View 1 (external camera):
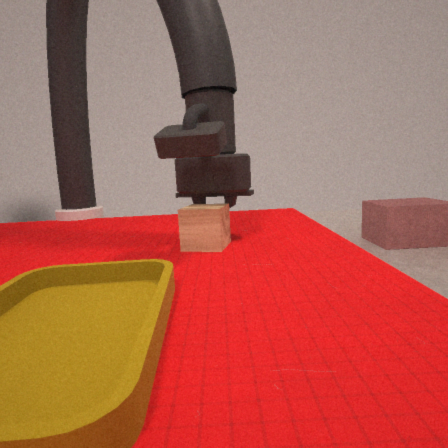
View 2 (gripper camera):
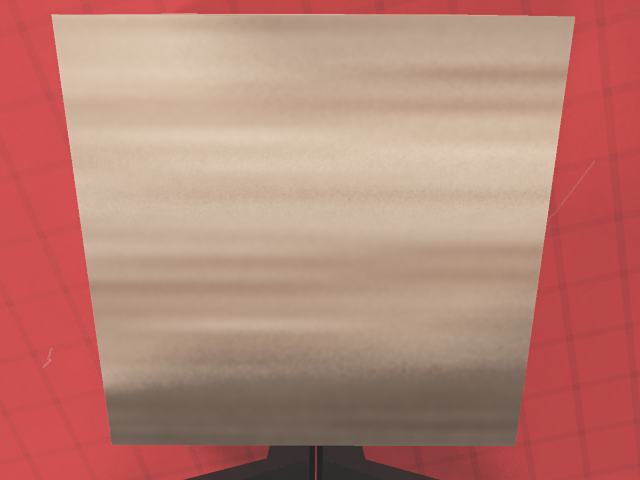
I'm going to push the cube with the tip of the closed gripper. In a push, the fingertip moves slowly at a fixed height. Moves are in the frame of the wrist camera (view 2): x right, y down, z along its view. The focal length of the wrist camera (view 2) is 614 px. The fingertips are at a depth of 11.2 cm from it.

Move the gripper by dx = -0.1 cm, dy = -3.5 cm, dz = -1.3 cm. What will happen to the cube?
It slides along with almost no turn.
